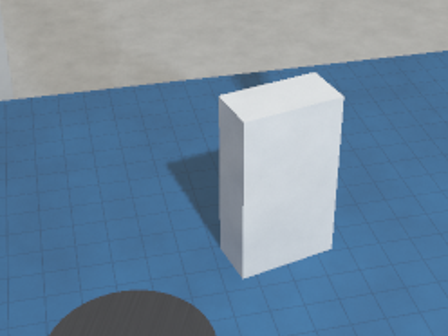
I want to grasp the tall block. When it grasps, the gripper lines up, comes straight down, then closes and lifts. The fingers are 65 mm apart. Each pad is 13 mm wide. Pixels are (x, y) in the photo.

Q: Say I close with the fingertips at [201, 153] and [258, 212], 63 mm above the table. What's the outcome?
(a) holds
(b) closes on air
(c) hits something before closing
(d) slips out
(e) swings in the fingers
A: a
